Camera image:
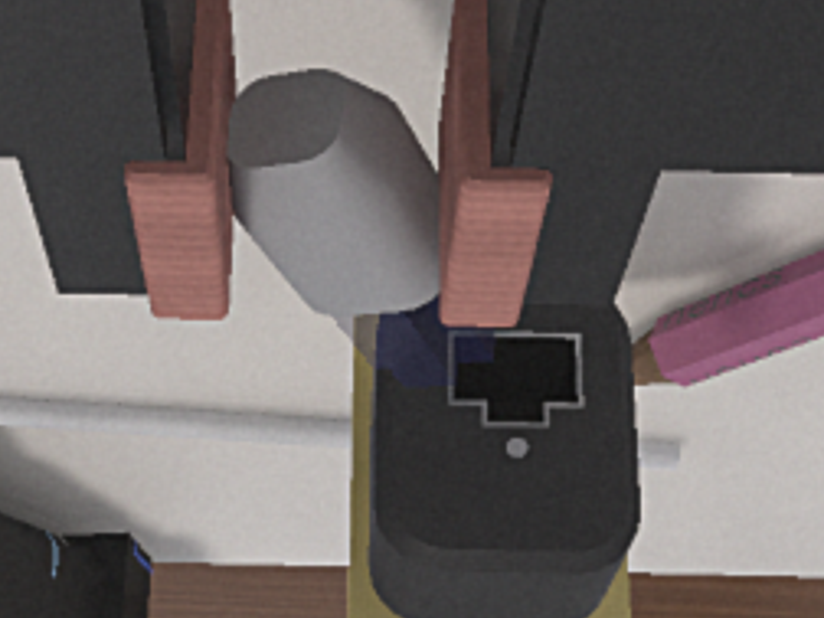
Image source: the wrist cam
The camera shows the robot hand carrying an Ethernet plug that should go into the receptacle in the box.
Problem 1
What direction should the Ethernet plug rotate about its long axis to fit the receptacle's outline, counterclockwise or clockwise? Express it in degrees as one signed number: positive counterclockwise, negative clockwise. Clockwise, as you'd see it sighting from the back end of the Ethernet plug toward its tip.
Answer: 5.7
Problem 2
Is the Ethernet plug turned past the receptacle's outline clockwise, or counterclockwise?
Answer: clockwise
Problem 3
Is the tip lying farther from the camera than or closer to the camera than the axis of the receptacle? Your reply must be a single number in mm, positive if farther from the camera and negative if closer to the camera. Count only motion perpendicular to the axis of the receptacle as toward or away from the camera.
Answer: -2.7
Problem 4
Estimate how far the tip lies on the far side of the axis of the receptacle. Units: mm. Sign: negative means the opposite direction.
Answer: -2.7
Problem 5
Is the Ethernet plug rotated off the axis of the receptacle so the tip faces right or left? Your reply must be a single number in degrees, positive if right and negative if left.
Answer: 22.4
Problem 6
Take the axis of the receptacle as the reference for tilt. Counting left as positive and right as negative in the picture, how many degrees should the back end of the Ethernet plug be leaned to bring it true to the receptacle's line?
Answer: -22.4°
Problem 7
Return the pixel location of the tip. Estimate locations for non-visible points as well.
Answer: (436, 333)
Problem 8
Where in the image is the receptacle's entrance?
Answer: (514, 369)
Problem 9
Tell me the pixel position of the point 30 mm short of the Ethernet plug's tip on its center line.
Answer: (311, 155)
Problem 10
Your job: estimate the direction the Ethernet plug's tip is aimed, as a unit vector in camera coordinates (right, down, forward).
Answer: [0.39, 0.37, 0.84]
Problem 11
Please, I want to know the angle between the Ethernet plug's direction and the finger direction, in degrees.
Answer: 22.7 degrees
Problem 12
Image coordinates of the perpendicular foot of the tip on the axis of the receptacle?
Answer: (525, 325)
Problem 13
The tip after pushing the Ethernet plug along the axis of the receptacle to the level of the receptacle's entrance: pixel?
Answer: (430, 377)
